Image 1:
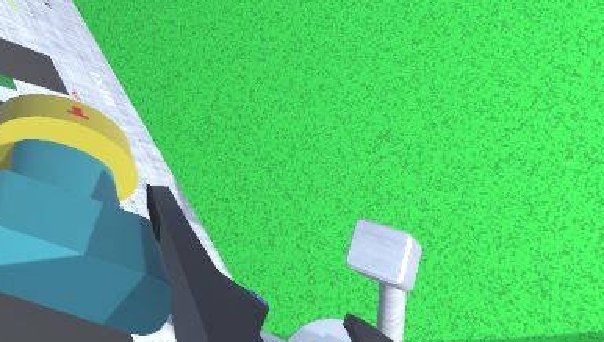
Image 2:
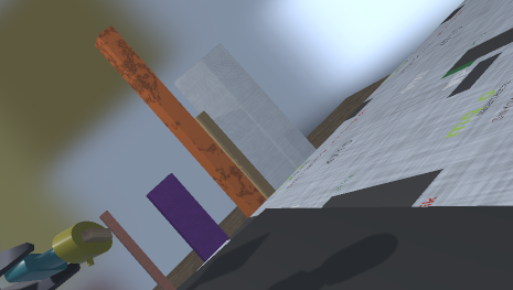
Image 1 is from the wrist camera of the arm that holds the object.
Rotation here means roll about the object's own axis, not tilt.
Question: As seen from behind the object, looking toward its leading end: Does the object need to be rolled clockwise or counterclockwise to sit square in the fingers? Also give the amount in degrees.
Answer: Counterclockwise, 20.5°
